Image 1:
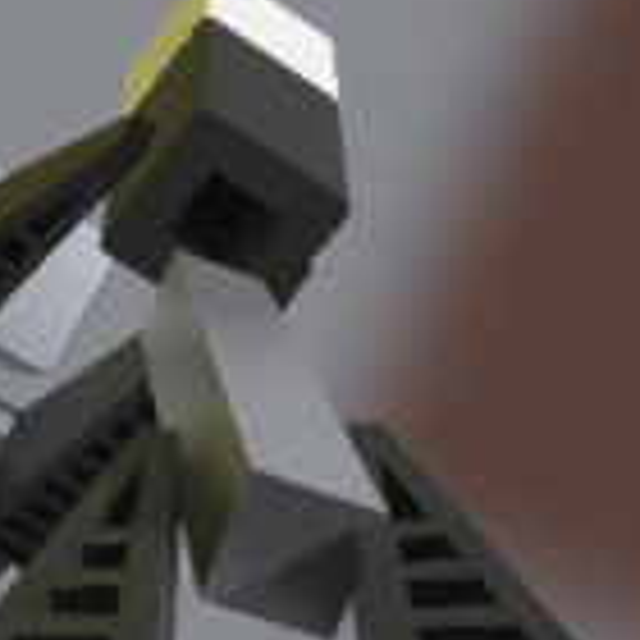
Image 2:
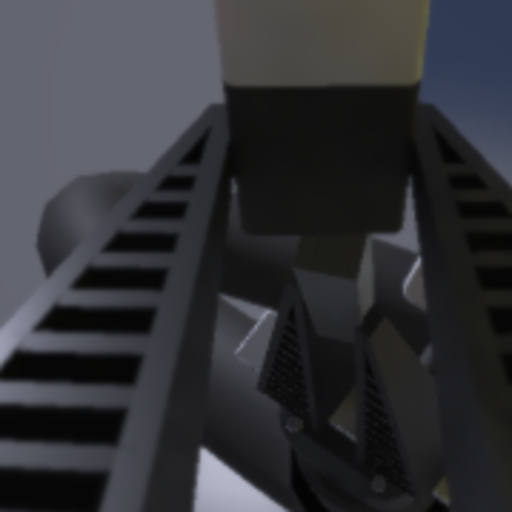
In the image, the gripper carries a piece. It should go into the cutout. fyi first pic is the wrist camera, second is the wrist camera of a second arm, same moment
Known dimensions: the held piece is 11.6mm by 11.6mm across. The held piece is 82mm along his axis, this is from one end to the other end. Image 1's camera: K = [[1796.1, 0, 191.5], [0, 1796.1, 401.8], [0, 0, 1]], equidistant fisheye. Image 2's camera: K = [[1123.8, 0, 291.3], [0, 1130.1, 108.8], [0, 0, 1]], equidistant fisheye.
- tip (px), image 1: [201, 309]
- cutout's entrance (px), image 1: [224, 226]
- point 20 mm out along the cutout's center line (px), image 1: [222, 296]
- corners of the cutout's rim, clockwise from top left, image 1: [212, 168], [287, 217], [235, 283], [161, 236]
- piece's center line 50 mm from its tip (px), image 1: [247, 432]
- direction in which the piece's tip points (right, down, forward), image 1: [-0.08, -0.29, 0.95]
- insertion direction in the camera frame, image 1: [0.03, -0.51, 0.86]
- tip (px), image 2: [332, 242]
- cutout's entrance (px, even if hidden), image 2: [321, 165]
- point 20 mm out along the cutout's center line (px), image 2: [322, 226]
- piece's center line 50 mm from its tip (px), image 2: [341, 293]
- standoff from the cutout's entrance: 22.7 mm
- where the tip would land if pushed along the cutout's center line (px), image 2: [333, 174]
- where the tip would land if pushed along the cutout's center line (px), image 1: [205, 229]
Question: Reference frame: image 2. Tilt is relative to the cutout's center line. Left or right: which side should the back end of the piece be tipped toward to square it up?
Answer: Left
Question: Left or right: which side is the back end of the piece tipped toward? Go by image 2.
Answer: Right
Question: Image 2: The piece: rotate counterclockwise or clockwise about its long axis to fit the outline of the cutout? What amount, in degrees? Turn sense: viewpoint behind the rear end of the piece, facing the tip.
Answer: clockwise, 13 degrees
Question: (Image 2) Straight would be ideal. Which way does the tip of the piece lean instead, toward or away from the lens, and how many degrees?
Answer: Toward the lens, 15°
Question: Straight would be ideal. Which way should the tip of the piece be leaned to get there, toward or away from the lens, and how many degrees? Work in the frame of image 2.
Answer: Away from the lens, 15°
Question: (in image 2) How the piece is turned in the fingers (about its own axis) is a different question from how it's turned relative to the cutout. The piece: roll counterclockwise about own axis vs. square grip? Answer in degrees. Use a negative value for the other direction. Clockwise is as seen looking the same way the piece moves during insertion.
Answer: -23
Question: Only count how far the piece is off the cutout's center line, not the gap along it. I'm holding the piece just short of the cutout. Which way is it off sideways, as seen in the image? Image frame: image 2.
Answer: Right.
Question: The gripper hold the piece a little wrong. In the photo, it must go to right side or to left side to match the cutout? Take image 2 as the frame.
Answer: Left side
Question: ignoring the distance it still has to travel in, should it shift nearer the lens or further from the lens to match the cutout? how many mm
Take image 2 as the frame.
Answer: further from the lens, 1.7 mm
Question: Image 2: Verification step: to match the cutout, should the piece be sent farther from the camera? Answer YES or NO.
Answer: YES
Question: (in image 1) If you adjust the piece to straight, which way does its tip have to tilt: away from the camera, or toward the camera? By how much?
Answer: Toward the camera, 14 degrees
